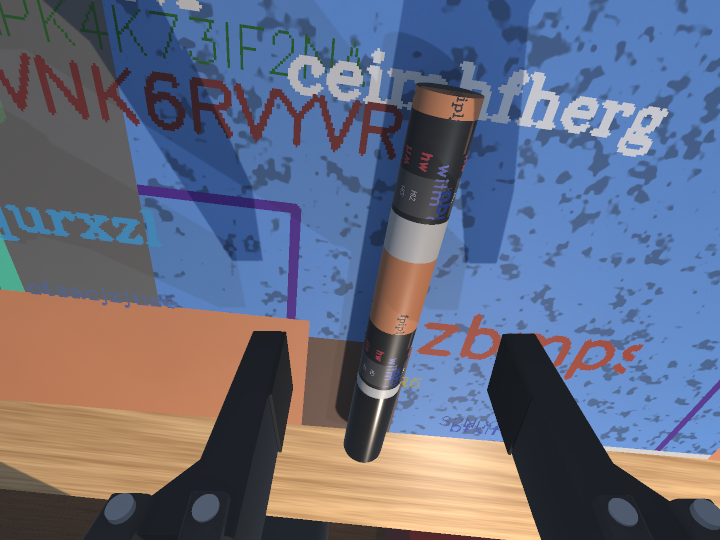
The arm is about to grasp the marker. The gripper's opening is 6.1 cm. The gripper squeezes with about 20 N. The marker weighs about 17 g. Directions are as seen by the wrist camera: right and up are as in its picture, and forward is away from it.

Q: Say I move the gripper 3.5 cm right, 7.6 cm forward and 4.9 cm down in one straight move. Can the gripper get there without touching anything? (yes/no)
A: no
